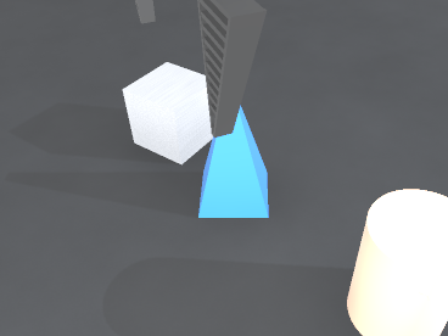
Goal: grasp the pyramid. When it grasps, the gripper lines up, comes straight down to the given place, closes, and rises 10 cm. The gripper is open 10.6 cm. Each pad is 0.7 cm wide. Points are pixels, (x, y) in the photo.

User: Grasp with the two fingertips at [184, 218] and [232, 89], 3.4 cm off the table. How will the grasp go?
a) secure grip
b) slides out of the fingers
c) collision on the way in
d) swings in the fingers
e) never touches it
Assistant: a
